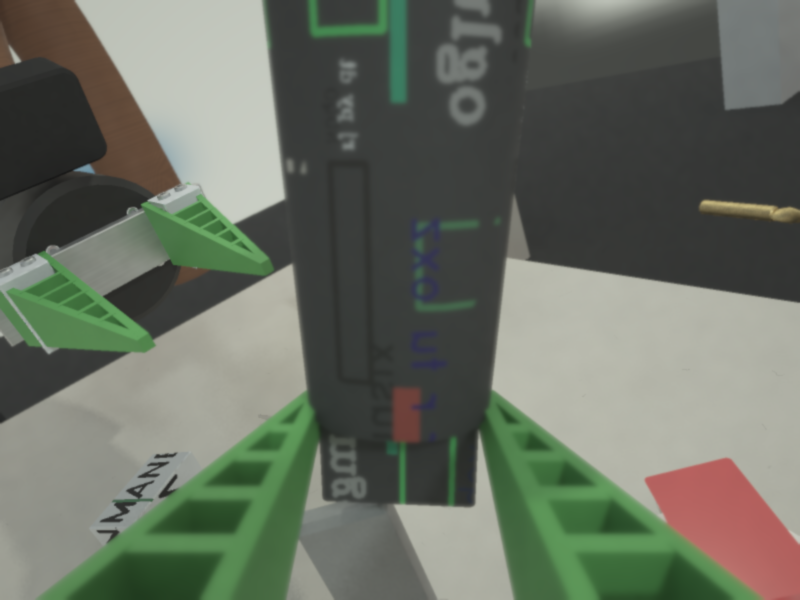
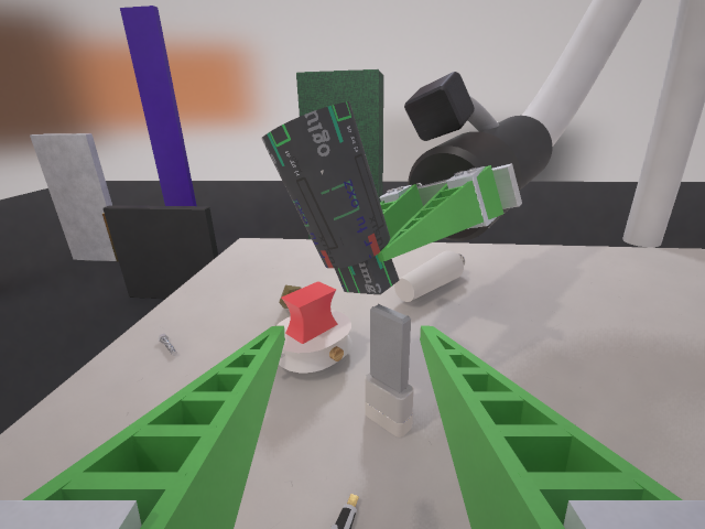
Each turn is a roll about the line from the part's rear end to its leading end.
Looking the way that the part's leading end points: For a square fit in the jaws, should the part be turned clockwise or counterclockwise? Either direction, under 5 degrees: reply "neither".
neither
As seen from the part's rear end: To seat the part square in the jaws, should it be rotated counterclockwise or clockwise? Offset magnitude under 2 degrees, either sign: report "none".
Counterclockwise
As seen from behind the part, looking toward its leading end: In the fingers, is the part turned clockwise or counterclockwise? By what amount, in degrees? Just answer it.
4 degrees clockwise
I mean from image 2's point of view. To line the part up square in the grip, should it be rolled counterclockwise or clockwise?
Counterclockwise
